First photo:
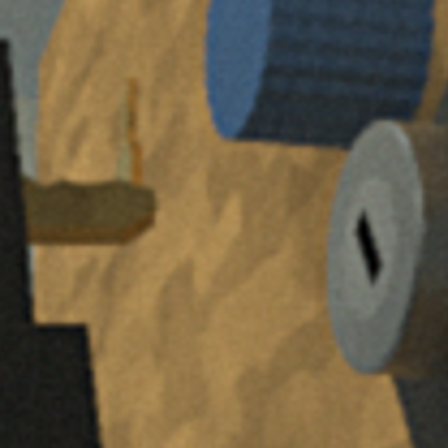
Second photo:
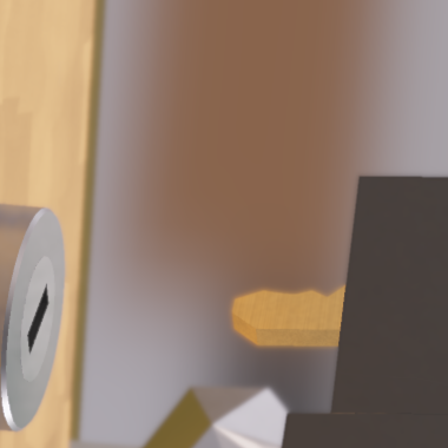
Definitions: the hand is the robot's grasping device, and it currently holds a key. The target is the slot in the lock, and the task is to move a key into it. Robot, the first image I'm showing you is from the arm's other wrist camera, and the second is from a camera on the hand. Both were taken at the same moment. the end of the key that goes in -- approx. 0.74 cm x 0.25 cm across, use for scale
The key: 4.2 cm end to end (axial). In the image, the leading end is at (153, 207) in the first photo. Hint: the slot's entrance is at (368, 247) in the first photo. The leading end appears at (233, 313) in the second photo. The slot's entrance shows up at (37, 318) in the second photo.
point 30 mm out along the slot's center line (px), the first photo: (54, 224)
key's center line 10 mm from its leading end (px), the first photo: (45, 208)
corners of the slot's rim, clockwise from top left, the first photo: (364, 206), (383, 263), (373, 288), (354, 231)
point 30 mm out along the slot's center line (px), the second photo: (318, 342)
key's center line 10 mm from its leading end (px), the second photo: (324, 314)
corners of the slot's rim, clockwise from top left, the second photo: (46, 282), (48, 303), (29, 355), (26, 335)
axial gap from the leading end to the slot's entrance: 20.4 mm
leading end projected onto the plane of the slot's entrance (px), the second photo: (45, 297)
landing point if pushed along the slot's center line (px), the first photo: (361, 223)

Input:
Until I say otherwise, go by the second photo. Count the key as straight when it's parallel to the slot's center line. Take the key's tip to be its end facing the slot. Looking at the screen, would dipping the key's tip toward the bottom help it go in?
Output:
No

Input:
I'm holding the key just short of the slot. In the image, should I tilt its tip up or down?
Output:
Up

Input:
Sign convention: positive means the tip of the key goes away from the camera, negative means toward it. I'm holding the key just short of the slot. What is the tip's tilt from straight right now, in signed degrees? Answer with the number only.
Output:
4

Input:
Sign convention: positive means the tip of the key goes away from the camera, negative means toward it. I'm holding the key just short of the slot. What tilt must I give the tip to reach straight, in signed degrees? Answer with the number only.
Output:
-4

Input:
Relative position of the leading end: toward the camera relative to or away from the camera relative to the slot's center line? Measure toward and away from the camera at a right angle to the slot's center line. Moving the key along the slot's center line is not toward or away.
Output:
away

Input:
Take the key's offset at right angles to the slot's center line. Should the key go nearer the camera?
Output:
Yes

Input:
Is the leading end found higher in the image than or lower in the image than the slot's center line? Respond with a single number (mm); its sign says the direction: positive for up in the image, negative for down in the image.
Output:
2.3

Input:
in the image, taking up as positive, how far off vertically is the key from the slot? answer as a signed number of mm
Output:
+2.3 mm

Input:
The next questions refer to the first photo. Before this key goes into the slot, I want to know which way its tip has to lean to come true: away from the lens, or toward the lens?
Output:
Away from the lens

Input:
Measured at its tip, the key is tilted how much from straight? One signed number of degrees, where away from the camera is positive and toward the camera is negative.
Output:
-4°
